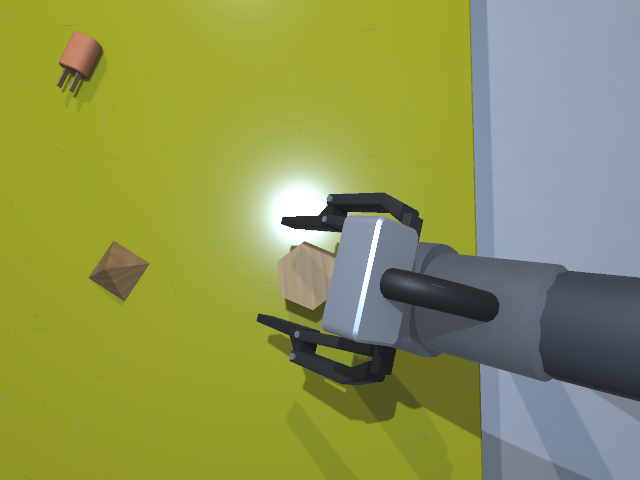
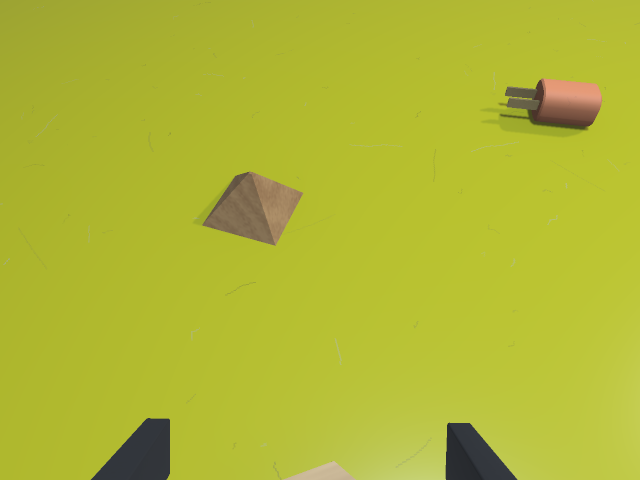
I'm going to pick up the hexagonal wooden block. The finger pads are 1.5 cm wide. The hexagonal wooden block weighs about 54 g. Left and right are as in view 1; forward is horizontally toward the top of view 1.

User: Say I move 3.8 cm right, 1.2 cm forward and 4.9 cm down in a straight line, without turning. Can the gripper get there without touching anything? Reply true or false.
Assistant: false
